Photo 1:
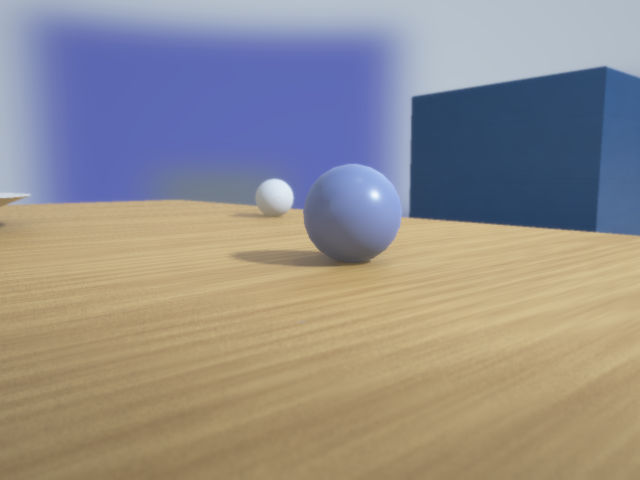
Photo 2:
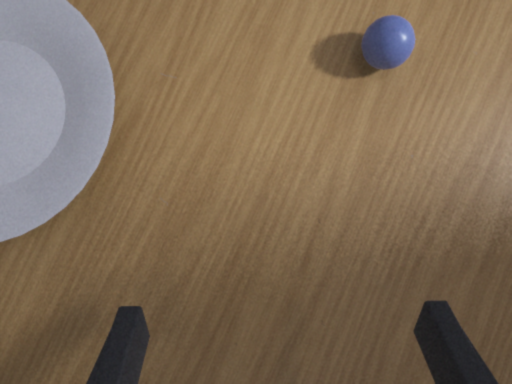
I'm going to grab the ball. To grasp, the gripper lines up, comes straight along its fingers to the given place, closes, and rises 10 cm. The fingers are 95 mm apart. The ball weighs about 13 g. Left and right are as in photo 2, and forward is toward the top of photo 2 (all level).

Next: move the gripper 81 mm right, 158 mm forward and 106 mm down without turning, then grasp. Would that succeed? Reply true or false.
true

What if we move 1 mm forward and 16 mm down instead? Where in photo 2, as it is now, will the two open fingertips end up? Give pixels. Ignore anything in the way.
[158, 308] and [399, 303]

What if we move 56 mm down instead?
[179, 293] and [369, 290]

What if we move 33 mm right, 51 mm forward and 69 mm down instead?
[245, 193] and [417, 190]

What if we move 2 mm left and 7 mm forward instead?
[142, 300] and [412, 295]
